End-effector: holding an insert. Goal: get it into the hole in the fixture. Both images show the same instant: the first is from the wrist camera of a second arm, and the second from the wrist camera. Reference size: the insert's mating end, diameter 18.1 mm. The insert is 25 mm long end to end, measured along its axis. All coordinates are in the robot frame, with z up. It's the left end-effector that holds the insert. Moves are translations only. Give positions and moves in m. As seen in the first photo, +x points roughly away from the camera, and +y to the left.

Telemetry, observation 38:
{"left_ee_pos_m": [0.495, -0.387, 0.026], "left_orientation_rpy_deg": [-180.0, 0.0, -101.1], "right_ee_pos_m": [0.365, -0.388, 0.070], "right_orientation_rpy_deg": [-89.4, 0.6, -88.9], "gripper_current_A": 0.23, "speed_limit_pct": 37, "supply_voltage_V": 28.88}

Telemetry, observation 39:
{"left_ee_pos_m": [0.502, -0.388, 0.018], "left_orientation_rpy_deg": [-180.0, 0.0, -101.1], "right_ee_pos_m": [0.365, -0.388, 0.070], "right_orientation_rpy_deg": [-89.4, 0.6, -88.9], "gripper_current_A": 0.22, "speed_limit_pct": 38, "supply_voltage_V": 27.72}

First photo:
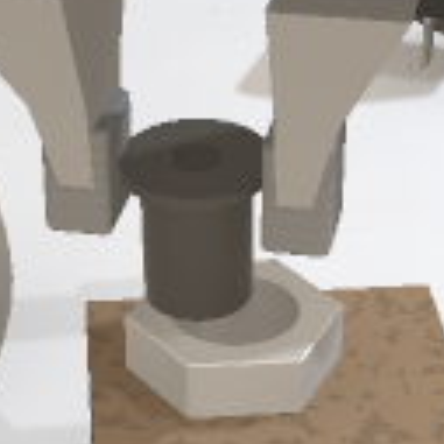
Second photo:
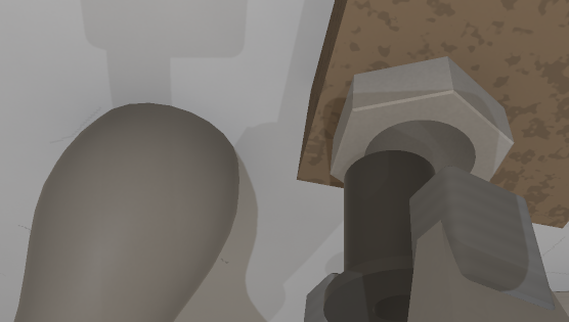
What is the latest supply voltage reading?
27.72 V
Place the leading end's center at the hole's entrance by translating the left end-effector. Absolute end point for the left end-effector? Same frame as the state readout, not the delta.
[0.498, -0.394, 0.016]
